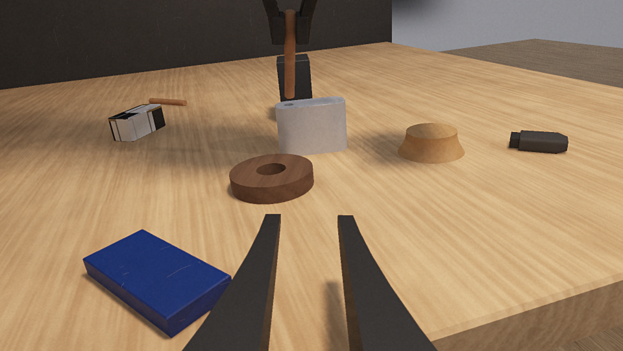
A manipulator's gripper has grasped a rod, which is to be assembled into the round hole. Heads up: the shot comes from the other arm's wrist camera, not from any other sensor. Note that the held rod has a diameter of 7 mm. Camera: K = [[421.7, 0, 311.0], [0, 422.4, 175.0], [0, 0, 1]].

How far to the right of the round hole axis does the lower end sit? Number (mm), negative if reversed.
1.2
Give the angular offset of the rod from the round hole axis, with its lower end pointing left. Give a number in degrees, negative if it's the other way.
5
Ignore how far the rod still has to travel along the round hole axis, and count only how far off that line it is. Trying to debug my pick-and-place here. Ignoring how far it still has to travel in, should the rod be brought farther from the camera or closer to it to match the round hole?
Farther
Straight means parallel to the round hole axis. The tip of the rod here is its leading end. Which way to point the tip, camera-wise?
Toward the camera.
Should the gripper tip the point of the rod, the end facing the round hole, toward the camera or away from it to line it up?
Toward the camera
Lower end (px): (289, 96)
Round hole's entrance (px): (288, 104)
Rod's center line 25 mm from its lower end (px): (289, 62)
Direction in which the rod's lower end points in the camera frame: [-0.04, 0.77, 0.64]
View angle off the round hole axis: 76°
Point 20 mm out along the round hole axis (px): (285, 77)
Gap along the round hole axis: 10.1 mm
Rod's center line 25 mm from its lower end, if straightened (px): (285, 59)
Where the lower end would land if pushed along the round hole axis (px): (291, 111)
